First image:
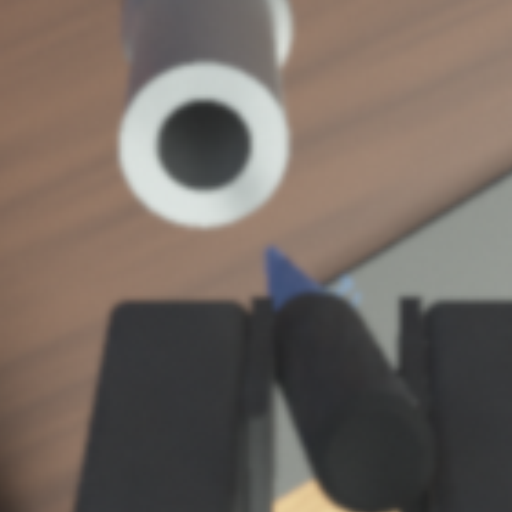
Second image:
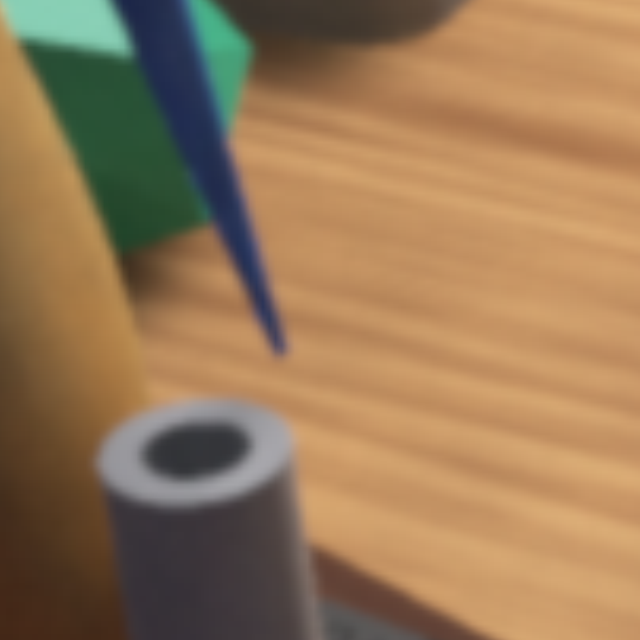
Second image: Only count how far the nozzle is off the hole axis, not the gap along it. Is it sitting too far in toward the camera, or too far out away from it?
Too far out away from it
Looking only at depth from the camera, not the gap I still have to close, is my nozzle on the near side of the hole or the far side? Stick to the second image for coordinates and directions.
It's on the far side.
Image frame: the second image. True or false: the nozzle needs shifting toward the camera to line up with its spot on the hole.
True
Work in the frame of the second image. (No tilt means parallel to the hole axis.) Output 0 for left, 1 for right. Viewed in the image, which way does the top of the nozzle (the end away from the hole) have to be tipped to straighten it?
1
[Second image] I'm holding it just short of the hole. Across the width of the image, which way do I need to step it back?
To the left.
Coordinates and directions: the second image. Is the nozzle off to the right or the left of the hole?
It's off to the right.
